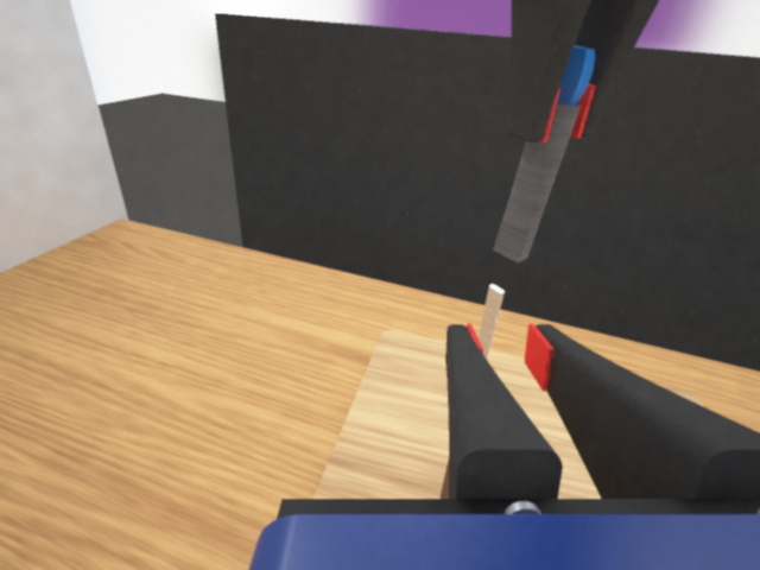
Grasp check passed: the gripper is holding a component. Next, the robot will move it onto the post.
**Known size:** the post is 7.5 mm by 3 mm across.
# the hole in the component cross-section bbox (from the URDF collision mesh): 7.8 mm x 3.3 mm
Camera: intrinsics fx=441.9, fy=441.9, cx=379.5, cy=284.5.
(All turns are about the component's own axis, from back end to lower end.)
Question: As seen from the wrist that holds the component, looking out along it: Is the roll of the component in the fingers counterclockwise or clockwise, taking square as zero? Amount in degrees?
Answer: 20.1 degrees counterclockwise
